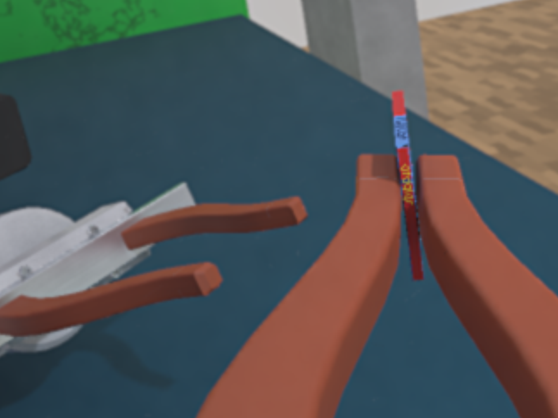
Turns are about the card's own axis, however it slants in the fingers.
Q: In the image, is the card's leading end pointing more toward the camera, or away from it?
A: away
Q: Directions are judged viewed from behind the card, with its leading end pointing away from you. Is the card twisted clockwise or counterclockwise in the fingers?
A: counterclockwise
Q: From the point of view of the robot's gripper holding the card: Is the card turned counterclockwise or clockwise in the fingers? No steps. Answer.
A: counterclockwise
